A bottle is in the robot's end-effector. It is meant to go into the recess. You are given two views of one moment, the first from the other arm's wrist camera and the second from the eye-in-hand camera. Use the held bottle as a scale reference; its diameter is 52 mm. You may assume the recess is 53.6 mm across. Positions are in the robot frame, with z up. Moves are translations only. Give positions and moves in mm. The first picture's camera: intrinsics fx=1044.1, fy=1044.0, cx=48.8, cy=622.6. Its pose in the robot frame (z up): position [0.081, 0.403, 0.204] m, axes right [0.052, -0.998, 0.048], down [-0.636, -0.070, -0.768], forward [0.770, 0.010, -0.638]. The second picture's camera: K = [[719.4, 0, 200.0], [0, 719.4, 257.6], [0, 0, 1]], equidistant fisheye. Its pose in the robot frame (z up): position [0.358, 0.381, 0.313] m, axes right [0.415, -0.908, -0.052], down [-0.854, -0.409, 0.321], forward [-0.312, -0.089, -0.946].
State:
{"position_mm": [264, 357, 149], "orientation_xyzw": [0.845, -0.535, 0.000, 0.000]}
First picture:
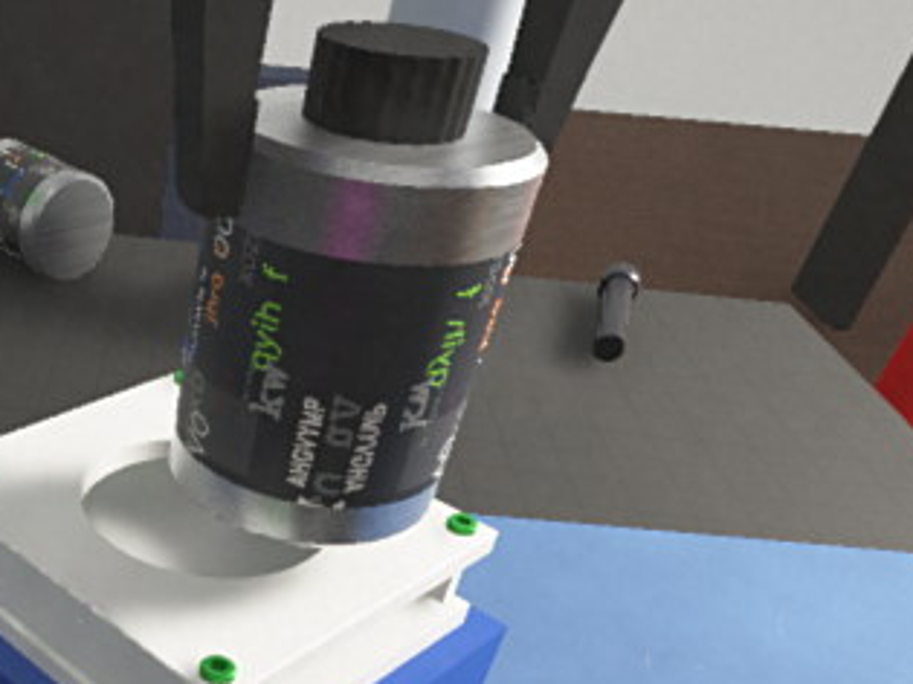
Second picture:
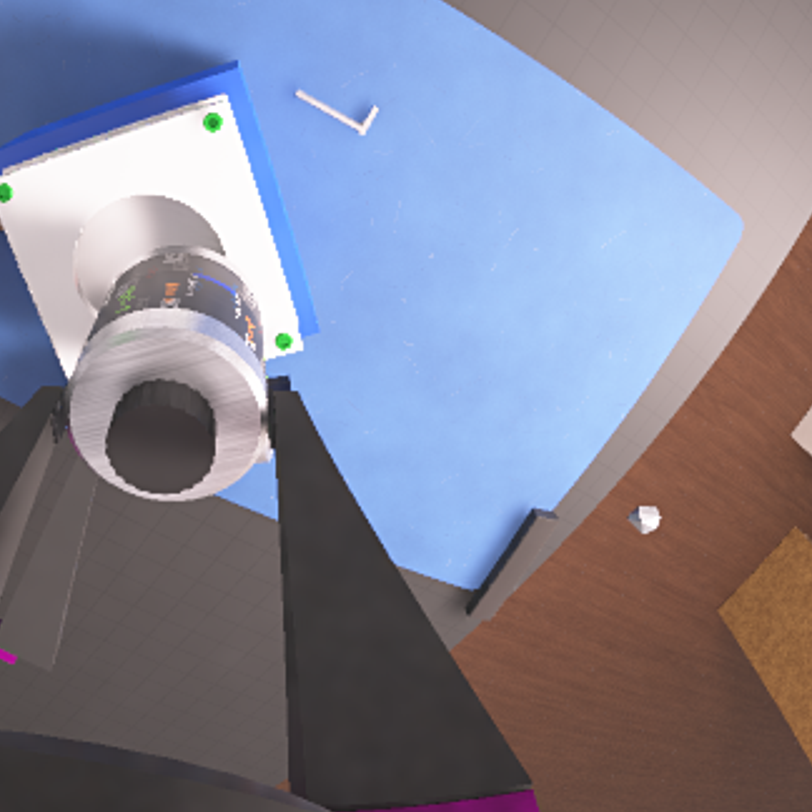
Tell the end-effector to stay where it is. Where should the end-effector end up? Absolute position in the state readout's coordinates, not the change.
[264, 357, 149]
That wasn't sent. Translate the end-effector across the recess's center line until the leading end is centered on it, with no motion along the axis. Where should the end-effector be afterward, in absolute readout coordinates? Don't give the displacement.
[270, 373, 149]
